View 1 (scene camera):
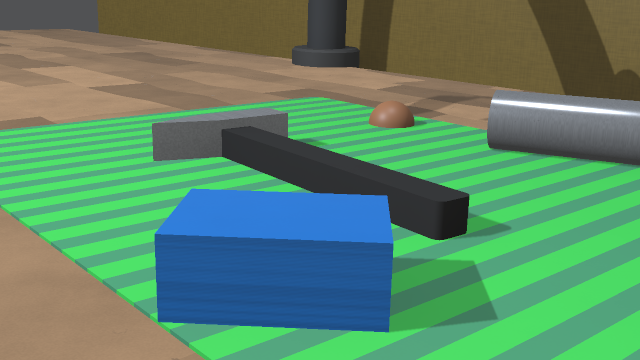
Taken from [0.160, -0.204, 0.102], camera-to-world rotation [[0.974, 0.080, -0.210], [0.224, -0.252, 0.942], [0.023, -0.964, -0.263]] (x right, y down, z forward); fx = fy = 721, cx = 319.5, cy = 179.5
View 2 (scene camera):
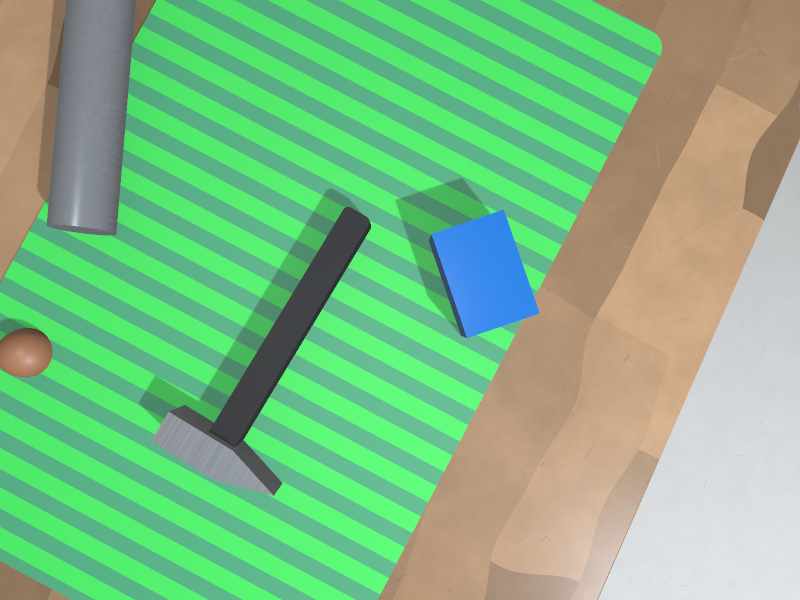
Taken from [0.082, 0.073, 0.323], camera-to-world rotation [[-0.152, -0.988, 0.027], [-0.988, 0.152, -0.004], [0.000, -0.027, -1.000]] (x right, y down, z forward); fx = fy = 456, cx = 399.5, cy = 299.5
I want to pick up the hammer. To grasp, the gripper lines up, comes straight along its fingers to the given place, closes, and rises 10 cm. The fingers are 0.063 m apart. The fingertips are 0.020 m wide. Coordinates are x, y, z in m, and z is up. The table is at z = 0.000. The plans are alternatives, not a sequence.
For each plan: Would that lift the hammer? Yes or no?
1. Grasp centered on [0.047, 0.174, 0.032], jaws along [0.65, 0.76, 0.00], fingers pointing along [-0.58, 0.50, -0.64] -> No
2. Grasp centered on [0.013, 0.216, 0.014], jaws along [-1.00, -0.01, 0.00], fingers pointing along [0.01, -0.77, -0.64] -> Yes
